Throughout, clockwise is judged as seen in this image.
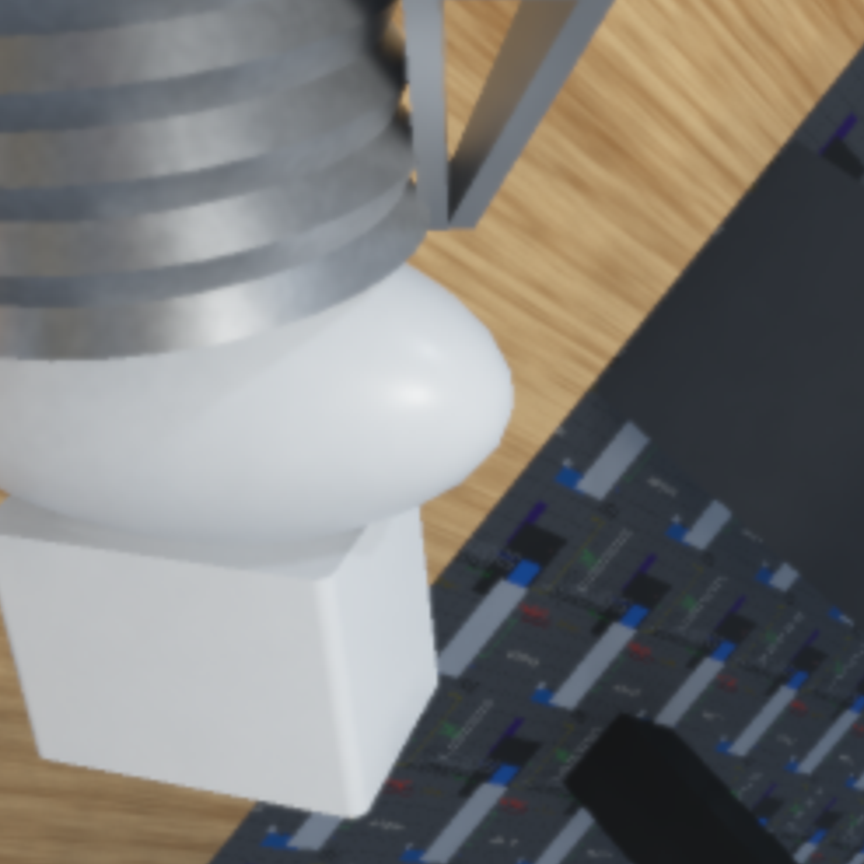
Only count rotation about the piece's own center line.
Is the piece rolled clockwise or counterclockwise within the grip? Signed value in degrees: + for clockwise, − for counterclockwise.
19.1
